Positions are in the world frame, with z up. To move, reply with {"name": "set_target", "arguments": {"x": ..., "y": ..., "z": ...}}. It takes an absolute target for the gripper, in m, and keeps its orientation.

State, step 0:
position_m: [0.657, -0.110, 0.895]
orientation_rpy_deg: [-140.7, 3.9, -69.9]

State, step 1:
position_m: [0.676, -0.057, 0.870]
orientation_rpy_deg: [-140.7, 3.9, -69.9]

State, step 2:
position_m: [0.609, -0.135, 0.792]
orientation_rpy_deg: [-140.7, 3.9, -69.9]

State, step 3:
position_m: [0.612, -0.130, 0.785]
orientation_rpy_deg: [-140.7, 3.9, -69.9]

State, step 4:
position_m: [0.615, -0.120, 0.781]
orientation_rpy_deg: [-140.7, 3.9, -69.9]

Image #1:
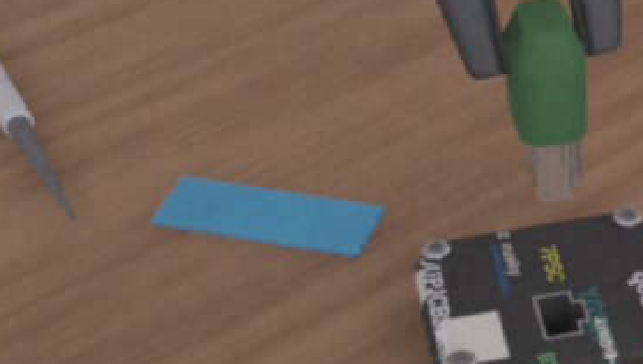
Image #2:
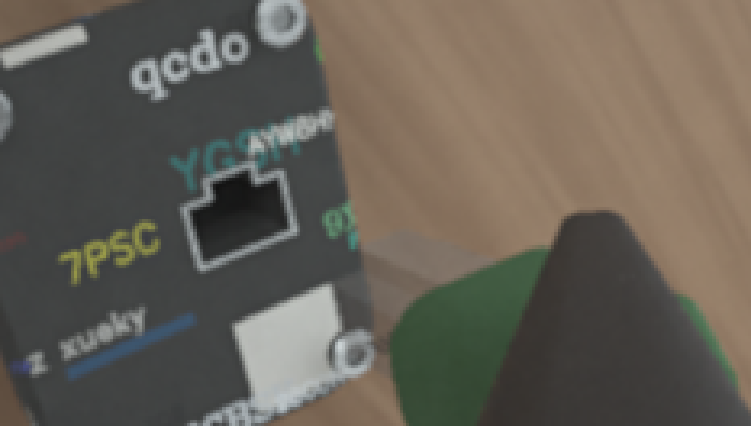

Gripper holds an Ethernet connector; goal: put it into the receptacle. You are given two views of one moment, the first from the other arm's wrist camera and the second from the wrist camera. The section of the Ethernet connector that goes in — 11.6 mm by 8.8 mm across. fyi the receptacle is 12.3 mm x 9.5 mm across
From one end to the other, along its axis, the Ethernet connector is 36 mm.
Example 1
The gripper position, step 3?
[0.612, -0.130, 0.785]
